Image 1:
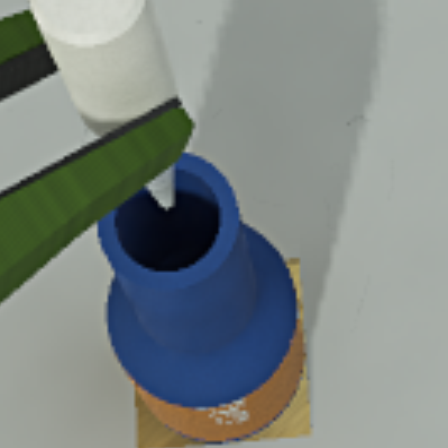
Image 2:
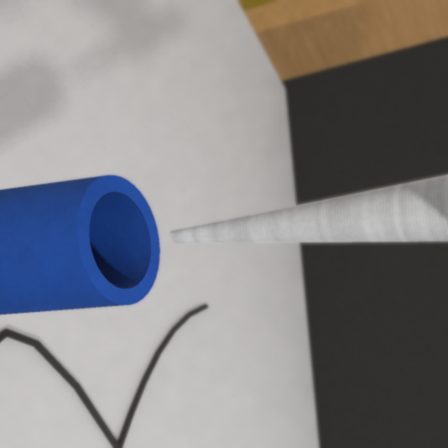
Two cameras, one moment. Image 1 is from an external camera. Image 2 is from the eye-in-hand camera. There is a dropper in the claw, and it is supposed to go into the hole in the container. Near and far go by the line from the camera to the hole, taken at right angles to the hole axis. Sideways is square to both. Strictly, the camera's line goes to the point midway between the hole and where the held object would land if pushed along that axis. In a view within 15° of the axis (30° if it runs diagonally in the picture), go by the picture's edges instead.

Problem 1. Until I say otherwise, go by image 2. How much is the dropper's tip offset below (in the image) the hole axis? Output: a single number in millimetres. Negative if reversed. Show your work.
Tip at (173, 236), hole at (122, 240)
Gap along the axis ≈ 9.7 mm
Pushed straight in, it lands at (125, 241)
Its miss has a component of 1.7 px toward the bottom of the picture
Scale that way ≈ 5.75 px/mm
Offset = 1.7 / 5.75 = 0.3 mm
Final answer: 0.3
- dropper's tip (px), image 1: (166, 200)
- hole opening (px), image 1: (167, 219)
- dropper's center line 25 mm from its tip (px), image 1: (150, 157)
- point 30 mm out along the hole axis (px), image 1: (149, 169)
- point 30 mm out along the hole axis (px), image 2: (277, 224)
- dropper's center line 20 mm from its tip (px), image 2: (278, 226)
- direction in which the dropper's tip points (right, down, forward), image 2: [-0.95, 0.06, 0.29]
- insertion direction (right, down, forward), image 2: [-0.95, 0.06, 0.29]
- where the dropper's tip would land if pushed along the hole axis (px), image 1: (172, 216)

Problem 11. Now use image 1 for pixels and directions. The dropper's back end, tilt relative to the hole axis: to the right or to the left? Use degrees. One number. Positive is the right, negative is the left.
0

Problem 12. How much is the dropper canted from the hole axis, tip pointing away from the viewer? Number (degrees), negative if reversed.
0
